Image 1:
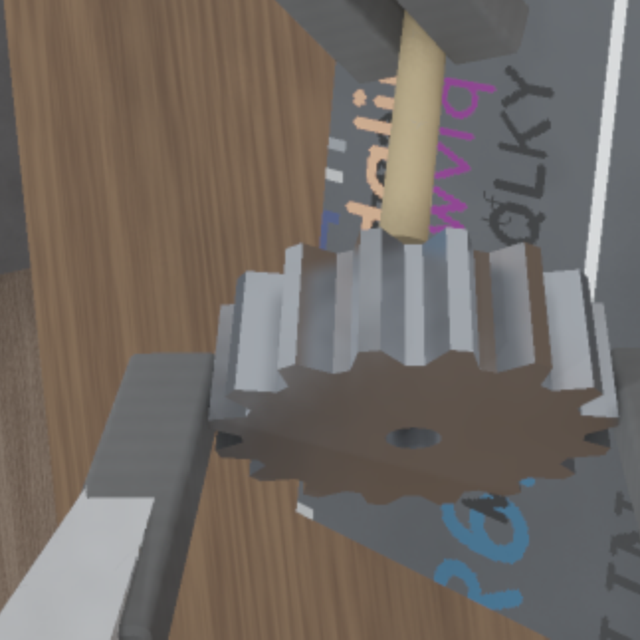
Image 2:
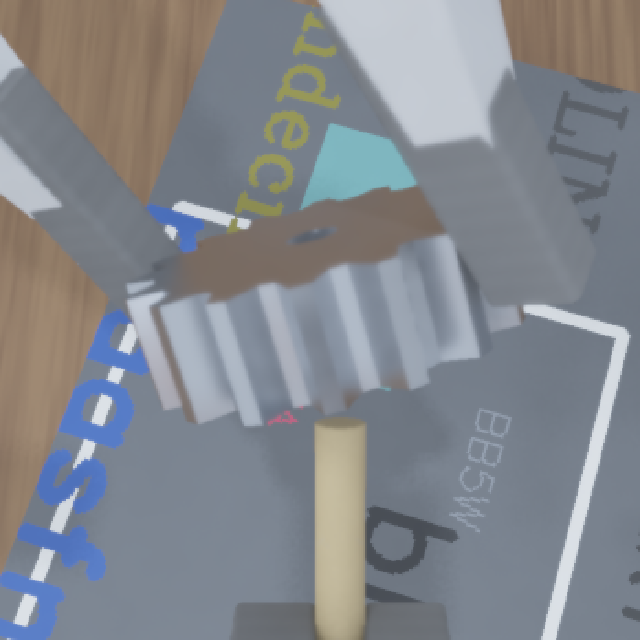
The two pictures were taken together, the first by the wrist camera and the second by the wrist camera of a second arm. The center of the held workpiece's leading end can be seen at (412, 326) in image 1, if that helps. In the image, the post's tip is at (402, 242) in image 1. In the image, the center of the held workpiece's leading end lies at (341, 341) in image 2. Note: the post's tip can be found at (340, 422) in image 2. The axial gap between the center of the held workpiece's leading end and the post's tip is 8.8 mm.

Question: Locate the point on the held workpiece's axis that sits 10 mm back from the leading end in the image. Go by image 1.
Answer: (413, 412)
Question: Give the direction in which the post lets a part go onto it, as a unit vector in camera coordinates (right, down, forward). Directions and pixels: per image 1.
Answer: [0.11, -0.91, 0.40]
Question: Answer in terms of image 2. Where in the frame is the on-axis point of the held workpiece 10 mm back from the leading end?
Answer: (318, 259)
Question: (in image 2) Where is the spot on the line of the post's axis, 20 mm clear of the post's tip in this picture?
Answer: (340, 245)
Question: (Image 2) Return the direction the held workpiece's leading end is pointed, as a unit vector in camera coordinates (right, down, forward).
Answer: [0.26, 0.92, 0.30]
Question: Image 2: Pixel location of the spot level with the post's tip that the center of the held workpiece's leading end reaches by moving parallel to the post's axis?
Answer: (341, 415)
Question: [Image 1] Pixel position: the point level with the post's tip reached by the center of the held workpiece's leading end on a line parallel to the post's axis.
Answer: (419, 249)
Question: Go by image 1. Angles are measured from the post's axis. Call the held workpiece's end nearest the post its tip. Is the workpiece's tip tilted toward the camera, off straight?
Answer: No.
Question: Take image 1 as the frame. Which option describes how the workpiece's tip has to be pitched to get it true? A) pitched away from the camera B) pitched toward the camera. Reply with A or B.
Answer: B
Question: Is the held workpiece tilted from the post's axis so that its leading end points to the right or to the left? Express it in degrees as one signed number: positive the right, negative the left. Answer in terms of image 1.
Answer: -6
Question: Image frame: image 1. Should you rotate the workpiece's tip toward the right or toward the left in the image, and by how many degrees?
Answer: Toward the right, 6°
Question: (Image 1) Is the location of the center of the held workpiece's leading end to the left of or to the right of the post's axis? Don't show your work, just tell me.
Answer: right
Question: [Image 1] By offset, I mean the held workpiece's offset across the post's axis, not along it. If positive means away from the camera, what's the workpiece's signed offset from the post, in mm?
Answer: +2.8 mm
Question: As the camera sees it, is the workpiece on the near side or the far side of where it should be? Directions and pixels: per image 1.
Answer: the far side
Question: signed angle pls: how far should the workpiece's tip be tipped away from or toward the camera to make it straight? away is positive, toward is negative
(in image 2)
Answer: -9°
